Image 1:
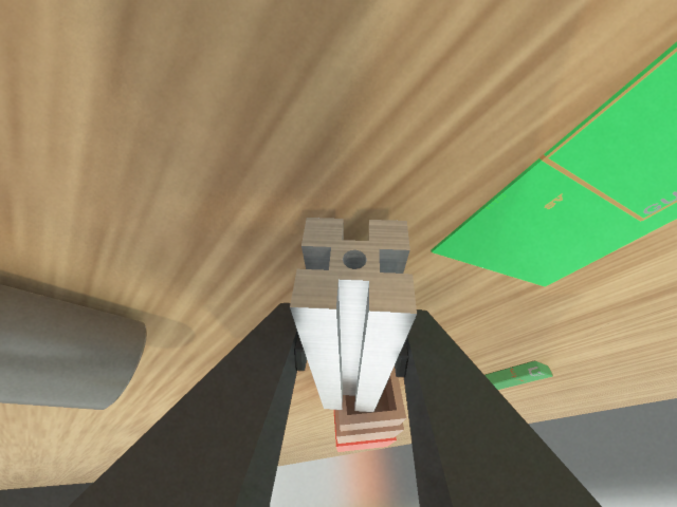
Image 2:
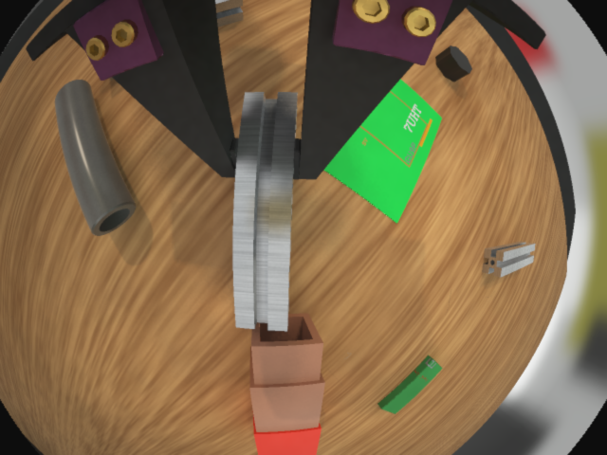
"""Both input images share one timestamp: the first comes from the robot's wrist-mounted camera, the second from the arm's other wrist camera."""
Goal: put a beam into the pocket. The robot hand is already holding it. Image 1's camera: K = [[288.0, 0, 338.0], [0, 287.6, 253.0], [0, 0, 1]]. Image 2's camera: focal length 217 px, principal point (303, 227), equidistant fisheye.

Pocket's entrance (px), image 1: (368, 385)
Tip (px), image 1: (349, 384)
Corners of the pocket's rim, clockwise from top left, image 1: (342, 363), (387, 359), (396, 410), (347, 415)
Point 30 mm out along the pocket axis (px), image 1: (373, 365)
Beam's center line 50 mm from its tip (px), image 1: (351, 341)
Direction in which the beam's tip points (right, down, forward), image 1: [0.02, 0.61, 0.79]
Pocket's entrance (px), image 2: (283, 328)
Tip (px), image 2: (264, 317)
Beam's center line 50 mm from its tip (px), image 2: (266, 197)
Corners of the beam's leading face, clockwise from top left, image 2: (246, 306), (288, 309), (287, 331), (235, 327)
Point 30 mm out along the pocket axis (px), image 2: (285, 261)
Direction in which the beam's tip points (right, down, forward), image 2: [-0.04, 1.00, 0.07]
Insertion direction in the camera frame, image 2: [-0.04, 1.00, 0.07]
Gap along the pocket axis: 5.1 mm
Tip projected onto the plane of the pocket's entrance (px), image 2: (264, 328)
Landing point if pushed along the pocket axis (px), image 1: (349, 386)

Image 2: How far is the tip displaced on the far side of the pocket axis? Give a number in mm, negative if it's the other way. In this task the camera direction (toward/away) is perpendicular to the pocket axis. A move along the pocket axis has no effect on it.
-0.2

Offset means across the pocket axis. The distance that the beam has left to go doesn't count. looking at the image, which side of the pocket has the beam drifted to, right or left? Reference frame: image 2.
left

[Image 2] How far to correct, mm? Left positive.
-8.3 mm

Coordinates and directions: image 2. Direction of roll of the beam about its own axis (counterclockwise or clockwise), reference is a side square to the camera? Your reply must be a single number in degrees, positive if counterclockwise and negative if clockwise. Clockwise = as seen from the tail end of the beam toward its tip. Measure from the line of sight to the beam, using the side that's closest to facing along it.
-8

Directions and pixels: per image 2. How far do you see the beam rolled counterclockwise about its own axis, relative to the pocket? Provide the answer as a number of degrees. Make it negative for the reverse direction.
-9

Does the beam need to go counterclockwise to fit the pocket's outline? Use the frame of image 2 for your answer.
Yes

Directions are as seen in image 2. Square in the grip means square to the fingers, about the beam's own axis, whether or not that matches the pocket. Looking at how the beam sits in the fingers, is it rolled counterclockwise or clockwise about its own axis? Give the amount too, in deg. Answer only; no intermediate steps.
0°
